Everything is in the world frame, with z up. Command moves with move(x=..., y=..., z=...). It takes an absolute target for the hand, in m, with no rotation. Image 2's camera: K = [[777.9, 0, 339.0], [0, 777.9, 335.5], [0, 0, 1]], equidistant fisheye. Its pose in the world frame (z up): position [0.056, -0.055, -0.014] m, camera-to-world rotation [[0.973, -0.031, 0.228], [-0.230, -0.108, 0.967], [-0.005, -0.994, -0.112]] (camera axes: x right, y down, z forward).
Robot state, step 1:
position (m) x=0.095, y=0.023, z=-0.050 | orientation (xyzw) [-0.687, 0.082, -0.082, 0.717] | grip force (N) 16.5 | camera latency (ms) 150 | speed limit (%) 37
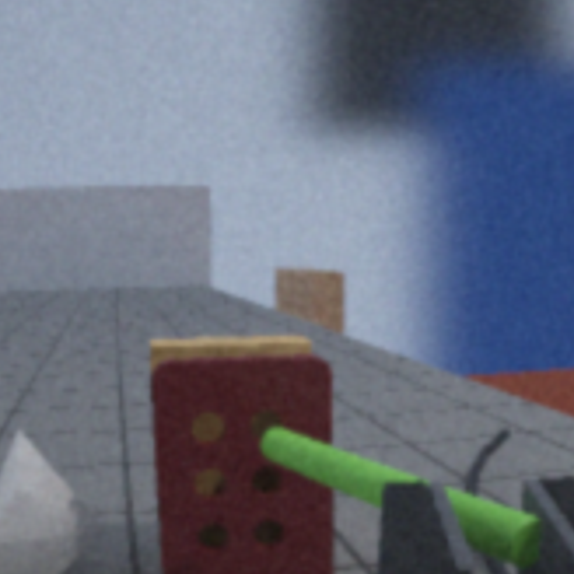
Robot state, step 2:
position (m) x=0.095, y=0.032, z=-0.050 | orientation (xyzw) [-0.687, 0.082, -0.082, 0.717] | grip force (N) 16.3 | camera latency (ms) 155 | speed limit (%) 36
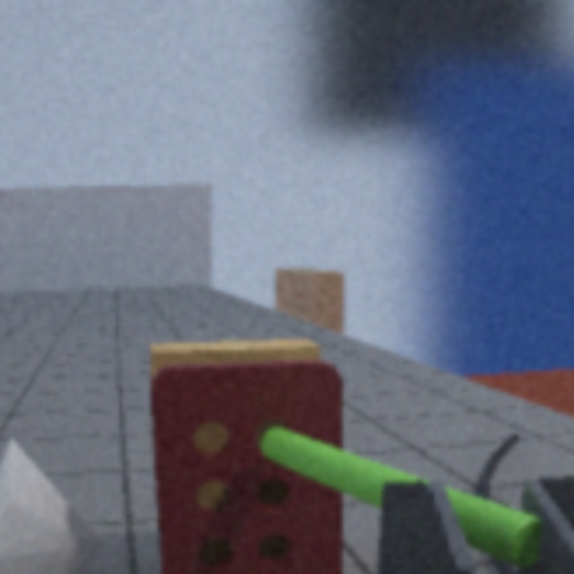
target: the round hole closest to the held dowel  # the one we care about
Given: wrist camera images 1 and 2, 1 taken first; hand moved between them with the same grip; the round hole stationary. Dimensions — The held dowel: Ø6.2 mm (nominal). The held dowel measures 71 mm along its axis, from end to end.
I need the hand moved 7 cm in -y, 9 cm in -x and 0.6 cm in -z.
move(x=0.005, y=-0.038, z=-0.056)
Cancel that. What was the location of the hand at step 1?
x=0.095, y=0.023, z=-0.050
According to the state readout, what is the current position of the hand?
x=0.095, y=0.032, z=-0.050
